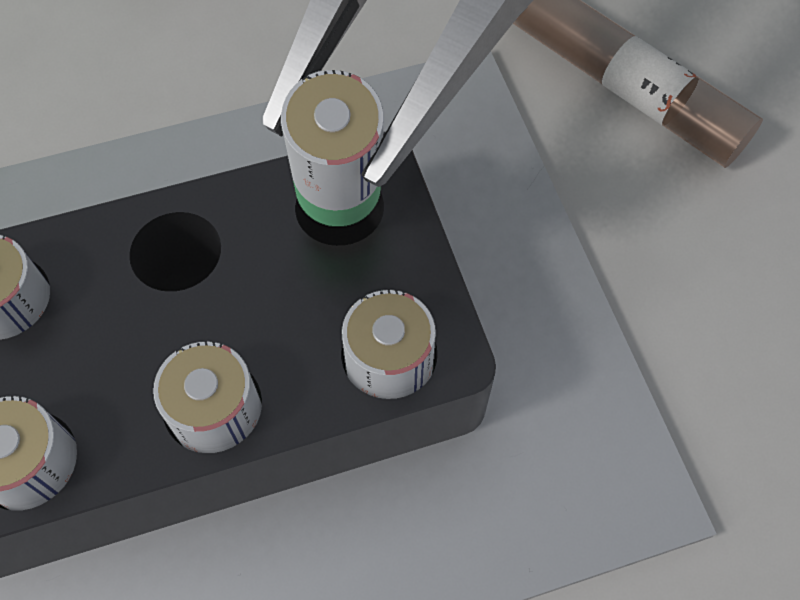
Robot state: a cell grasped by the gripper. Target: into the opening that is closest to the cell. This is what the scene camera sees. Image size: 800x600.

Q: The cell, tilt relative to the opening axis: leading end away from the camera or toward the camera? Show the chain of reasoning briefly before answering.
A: If it were straight, the cell would be seen about 34° from end-on
It's seen about 20° from end-on
Its tail end leans 34 - 20 = 14° toward the camera, so its leading end points away from the camera
Answer: away

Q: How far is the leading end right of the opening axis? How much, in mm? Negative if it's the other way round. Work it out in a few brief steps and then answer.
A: Leading end at [338, 186], opening at [339, 207]
Gap along the axis ≈ 12.5 mm
Pushed straight in, it lands at [340, 207]
Its miss has a component of 0.7 px right
Scale that way ≈ 3.15 px/mm
Offset = 0.7 / 3.15 = 0.2 mm
Answer: 0.2

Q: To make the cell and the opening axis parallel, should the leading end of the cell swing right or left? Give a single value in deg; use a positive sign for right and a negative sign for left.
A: 0
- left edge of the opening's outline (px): [295, 211]
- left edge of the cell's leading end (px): [295, 190]
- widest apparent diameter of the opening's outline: 89 px
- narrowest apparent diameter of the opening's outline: 75 px
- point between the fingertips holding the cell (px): [320, 155]
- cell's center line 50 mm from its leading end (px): [332, 116]
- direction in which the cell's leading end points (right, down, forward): [-0.04, 0.23, 0.97]
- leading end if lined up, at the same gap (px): [337, 185]
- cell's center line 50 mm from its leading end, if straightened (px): [326, 77]
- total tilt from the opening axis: 13°
